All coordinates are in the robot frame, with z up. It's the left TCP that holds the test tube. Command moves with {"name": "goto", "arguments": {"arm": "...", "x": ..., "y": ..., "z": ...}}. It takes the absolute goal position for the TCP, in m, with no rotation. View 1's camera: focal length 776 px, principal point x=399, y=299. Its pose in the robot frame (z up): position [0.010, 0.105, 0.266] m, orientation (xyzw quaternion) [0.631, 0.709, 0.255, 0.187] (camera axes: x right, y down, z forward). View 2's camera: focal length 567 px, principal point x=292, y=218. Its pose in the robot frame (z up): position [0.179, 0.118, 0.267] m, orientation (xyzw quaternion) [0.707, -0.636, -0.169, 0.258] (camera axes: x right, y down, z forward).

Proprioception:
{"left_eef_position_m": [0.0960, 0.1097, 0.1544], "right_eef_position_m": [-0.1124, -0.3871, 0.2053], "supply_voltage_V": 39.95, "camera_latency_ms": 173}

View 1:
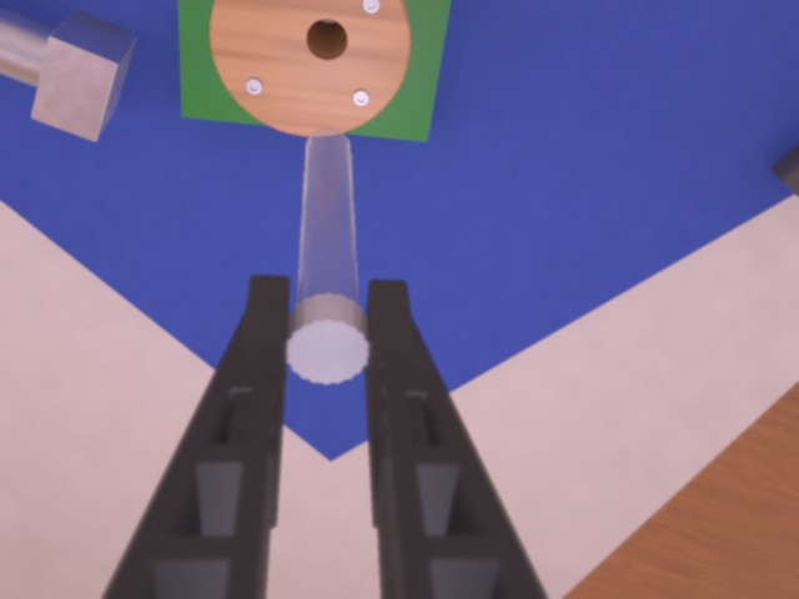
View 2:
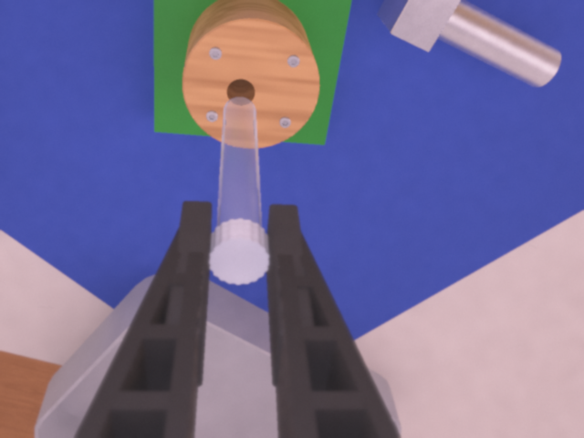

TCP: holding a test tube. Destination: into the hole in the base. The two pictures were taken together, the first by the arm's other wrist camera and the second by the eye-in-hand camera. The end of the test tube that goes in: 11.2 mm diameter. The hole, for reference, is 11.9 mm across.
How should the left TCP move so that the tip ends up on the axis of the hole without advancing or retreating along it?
{"name": "goto", "arguments": {"arm": "left", "x": 0.0839, "y": 0.1076, "z": 0.1544}}
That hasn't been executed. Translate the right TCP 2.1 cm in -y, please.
{"name": "goto", "arguments": {"arm": "right", "x": -0.1124, "y": -0.4081, "z": 0.2053}}
